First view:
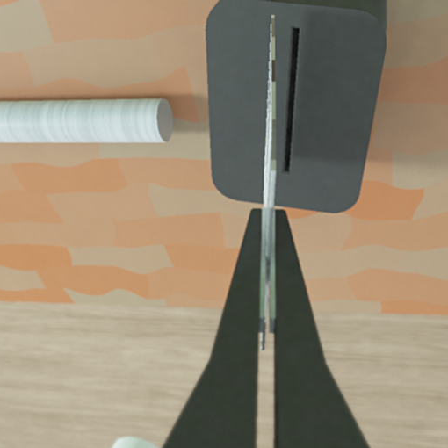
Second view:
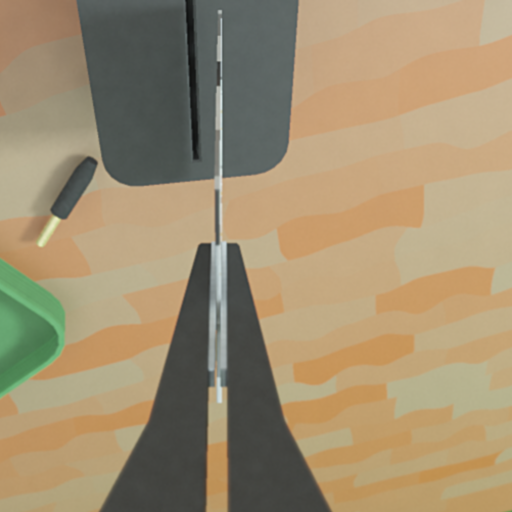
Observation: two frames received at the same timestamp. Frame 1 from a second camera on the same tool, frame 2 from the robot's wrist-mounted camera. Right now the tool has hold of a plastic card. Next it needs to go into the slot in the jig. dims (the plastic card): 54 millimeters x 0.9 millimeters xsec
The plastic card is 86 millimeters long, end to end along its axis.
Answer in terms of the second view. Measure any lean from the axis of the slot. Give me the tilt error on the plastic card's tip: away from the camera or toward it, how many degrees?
Away from the camera, 3°
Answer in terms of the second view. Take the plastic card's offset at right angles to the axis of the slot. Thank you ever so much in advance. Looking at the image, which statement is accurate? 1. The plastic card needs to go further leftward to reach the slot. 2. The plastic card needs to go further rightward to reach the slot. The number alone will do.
1
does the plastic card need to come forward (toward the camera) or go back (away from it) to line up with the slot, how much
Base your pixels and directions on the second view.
forward, 8.0 mm
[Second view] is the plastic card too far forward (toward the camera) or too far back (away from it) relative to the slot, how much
too far back, 8.0 mm
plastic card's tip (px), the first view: (269, 96)
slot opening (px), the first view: (290, 107)
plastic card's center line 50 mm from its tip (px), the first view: (268, 180)
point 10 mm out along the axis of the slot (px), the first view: (286, 120)
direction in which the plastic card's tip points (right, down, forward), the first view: [0.00, -0.66, 0.76]
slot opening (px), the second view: (192, 78)
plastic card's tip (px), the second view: (220, 106)
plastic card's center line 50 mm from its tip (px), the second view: (219, 203)
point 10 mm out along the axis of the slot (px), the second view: (197, 92)
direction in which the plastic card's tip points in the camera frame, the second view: [0.00, -0.66, 0.76]
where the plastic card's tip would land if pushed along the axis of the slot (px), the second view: (216, 96)
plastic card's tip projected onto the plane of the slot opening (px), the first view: (272, 88)
